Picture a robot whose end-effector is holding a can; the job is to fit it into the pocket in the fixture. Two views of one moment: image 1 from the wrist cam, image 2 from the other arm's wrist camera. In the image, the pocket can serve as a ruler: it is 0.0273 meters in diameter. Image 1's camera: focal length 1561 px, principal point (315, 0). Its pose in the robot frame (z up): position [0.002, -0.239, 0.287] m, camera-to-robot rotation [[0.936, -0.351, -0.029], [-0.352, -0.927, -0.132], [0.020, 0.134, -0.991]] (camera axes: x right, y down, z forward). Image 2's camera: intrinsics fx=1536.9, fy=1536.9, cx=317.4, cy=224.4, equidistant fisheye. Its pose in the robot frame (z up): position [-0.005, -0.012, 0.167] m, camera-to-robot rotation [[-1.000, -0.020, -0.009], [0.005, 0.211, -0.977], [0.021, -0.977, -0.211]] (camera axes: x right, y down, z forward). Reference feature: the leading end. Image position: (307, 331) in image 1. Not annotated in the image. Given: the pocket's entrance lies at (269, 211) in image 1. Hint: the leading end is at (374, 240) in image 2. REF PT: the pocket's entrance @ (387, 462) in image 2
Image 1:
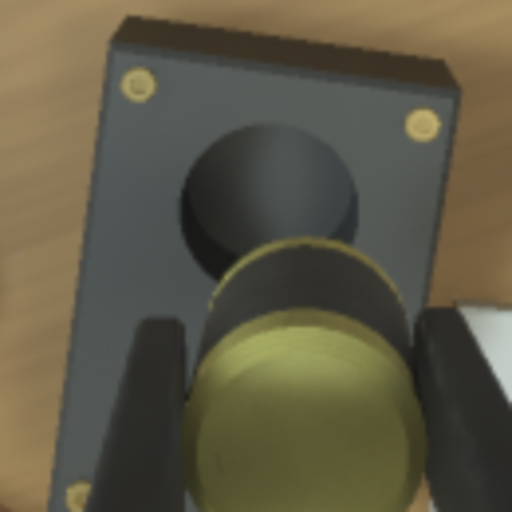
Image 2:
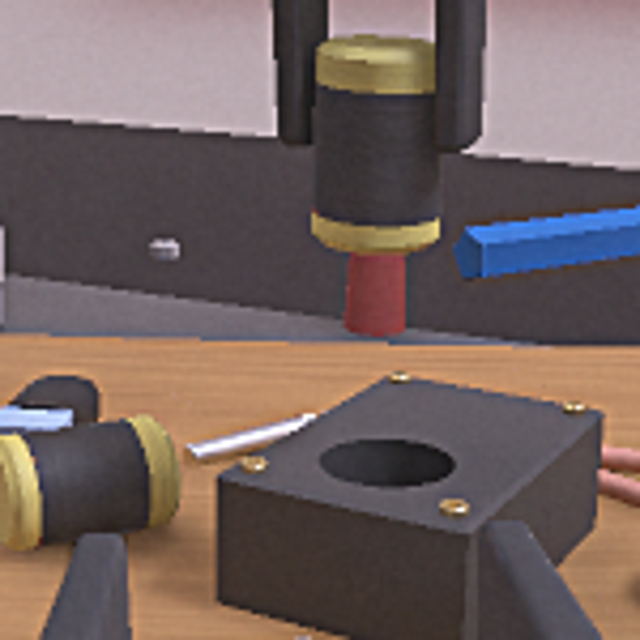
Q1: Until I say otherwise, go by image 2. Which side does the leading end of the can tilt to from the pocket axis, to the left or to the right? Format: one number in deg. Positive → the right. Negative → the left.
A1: -1

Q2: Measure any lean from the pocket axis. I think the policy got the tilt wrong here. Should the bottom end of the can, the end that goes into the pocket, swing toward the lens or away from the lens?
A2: toward

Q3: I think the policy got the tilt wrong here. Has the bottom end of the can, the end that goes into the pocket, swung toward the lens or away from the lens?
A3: away

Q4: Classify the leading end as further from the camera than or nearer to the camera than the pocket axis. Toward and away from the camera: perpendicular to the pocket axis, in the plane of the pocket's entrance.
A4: Further

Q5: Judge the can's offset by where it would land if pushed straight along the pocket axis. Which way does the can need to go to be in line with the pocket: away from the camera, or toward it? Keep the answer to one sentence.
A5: It needs to go toward the camera.

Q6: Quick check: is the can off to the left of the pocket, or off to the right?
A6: It's off to the left.
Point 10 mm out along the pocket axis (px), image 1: (268, 230)
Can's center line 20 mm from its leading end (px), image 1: (305, 388)
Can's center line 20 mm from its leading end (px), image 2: (379, 138)
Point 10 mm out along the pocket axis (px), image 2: (389, 414)
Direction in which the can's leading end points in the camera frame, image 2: [-0.04, 0.97, 0.24]
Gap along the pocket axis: 44.0 mm
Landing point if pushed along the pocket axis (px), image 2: (367, 453)
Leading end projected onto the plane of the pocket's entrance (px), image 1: (302, 231)

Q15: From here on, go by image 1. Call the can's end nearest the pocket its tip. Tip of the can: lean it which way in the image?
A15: Left

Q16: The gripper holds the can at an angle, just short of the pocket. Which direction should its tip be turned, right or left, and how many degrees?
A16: Left, 2 degrees

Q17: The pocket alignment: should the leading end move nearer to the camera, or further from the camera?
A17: Nearer

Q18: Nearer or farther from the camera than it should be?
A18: farther
